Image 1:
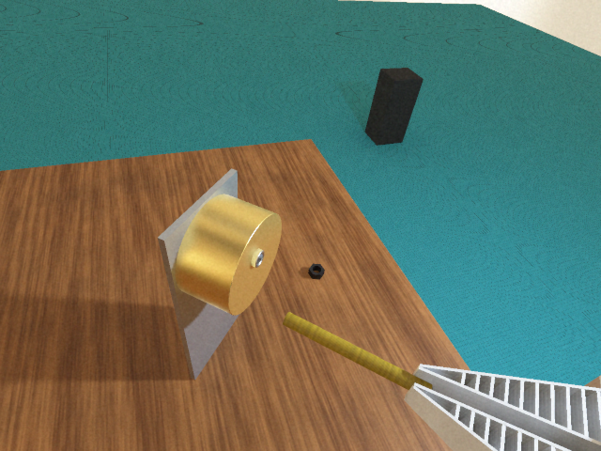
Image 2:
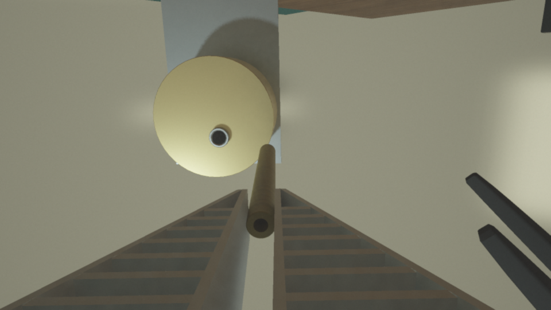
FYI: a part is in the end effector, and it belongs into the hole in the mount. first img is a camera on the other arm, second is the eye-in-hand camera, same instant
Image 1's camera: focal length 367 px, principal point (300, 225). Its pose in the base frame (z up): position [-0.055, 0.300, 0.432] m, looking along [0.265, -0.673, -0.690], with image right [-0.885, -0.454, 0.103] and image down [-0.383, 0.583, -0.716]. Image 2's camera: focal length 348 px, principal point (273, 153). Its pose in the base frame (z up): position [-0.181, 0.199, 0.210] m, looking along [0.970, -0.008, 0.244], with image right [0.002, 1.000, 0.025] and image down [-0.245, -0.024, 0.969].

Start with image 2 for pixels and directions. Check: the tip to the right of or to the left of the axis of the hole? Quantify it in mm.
31.7 mm right

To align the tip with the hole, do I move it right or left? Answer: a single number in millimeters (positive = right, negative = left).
-31.7

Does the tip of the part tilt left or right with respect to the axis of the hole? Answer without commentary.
Left
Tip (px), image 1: (286, 318)
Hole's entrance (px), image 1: (260, 259)
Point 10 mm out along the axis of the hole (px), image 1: (274, 265)
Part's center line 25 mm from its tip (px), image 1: (326, 338)
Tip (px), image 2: (267, 151)
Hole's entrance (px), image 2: (218, 137)
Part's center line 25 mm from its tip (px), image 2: (266, 165)
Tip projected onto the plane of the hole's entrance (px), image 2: (271, 138)
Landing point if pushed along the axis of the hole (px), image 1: (234, 294)

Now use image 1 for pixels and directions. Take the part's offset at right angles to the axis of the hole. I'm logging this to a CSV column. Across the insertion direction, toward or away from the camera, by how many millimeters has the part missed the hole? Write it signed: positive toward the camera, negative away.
18.2

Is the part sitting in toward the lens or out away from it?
in
